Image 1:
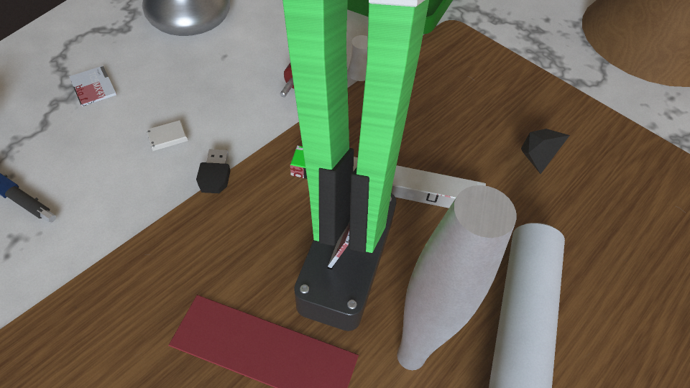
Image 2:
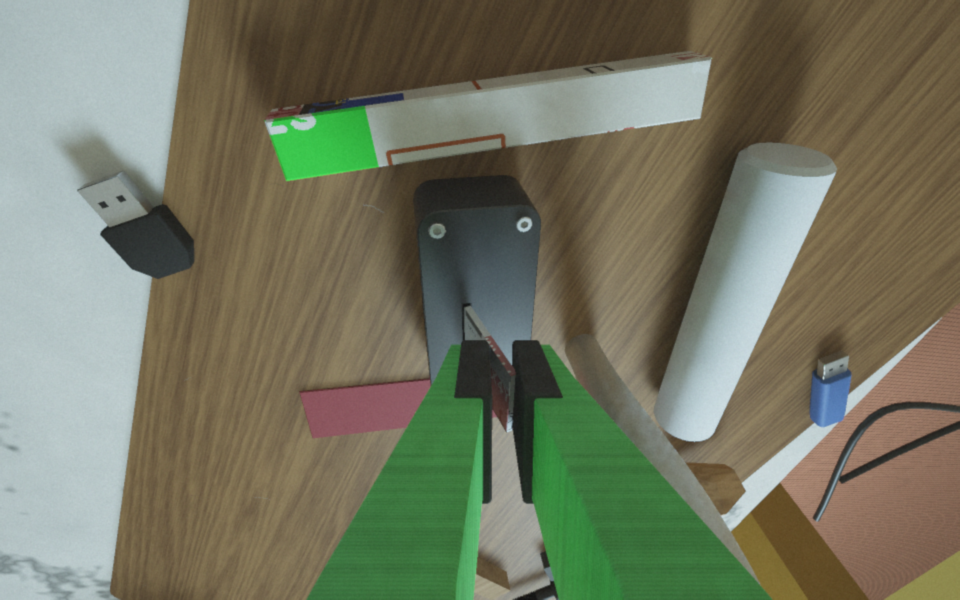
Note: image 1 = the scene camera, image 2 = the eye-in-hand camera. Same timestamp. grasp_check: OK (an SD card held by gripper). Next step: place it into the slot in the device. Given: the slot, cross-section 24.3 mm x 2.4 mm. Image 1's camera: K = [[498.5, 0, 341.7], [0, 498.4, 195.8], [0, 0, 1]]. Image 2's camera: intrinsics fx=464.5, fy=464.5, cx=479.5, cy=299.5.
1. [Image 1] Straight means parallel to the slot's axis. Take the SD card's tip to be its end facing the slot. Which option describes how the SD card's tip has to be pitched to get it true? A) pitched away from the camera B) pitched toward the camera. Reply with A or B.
B

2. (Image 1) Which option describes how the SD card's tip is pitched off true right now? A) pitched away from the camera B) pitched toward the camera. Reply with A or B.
A

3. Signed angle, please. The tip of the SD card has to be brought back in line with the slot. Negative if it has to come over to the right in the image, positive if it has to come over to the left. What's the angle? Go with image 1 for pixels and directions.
-14°
